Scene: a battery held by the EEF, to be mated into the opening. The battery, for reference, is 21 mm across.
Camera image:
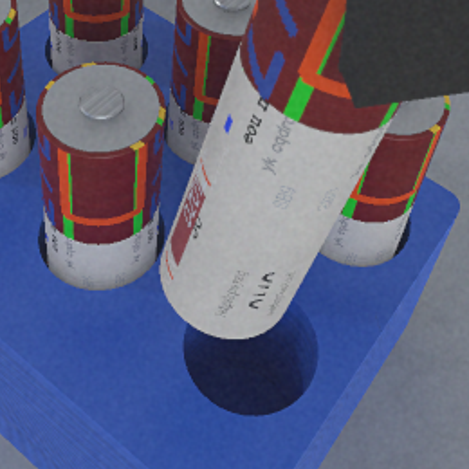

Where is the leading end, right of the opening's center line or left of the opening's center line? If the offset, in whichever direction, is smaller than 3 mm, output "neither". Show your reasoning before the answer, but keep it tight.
Leading end at (225, 276), opening at (251, 345)
Gap along the axis ≈ 24.7 mm
Pushed straight in, it lands at (212, 352)
Its miss has a component of 36.4 px left
Scale that way ≈ 5.71 px/mm
Offset = 36.4 / 5.71 = 6.4 mm
=> left
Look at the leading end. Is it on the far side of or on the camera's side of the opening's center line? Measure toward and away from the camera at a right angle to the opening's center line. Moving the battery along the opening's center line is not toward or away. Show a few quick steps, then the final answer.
Leading end at (225, 276), opening at (251, 345)
Gap along the axis ≈ 24.7 mm
Pushed straight in, it lands at (212, 352)
Its miss has a component of 14.6 px towards the camera
Scale that way ≈ 5.54 px/mm
Offset = 14.6 / 5.54 = 2.6 mm
=> camera's side
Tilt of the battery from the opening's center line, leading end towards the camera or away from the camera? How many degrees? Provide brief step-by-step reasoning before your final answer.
If it were straight, the battery would be seen about 31° from end-on
It's seen about 36° from end-on
Its top leans 36 - 31 = 5° away from the camera, so its leading end points towards the camera
=> towards, 5°
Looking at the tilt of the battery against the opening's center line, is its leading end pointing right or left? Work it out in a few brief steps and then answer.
Leading end at (225, 276)
50 mm back along its center line: (332, 44)
If it were straight, that would be at (264, 47)
The difference has a component of 66.8 px right
At about 8.42 px/mm, that's 66.8 / 8.42 = 7.9 mm
Its top leans asin(7.9 / 50) = 9° that way, so its leading end points left
=> left
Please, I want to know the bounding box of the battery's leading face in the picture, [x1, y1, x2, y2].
[159, 219, 289, 340]
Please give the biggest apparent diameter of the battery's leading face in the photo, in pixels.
136 px
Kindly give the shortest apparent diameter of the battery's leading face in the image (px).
114 px
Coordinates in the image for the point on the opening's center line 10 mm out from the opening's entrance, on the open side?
(257, 317)
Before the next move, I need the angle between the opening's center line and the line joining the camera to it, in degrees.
27°
